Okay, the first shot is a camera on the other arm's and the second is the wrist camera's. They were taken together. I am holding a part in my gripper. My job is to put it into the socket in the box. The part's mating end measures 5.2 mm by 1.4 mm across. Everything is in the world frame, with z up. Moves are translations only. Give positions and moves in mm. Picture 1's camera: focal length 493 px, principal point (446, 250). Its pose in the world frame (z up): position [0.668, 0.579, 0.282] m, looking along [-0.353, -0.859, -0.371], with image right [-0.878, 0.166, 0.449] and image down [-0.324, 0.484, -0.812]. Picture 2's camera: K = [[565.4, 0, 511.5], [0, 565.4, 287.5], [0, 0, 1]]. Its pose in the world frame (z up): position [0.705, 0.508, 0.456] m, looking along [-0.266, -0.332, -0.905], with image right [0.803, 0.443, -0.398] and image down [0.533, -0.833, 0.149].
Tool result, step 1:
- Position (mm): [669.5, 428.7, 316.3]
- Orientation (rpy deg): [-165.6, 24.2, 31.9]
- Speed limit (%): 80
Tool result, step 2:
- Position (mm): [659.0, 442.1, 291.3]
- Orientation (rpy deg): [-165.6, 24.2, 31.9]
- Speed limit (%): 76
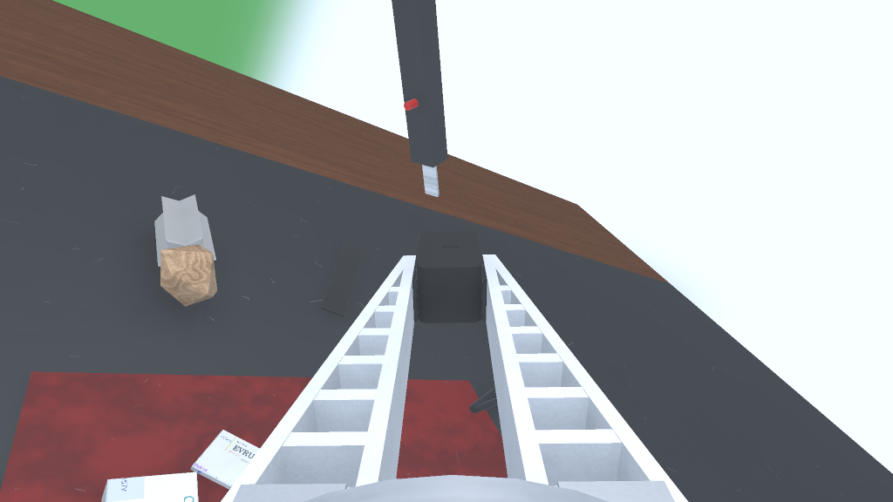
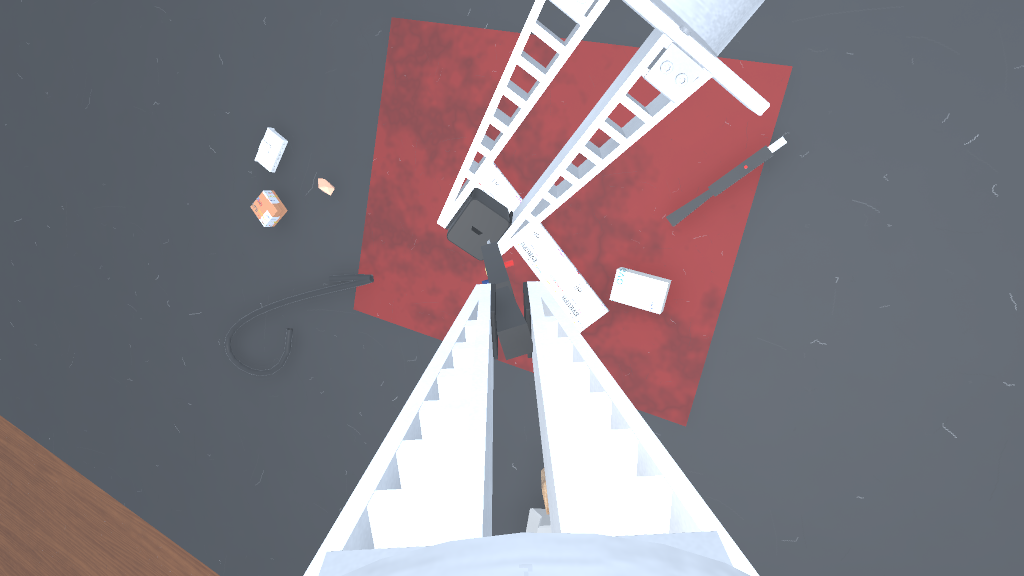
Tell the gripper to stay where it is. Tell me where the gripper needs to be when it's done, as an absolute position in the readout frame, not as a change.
[659.0, 442.1, 291.3]

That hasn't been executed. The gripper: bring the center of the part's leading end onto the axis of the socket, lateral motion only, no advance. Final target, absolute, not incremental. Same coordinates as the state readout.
[653.9, 439.6, 294.0]

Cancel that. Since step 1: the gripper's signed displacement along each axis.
[-10.5, 13.4, -25.0]

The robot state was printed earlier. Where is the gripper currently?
[659.0, 442.1, 291.3]
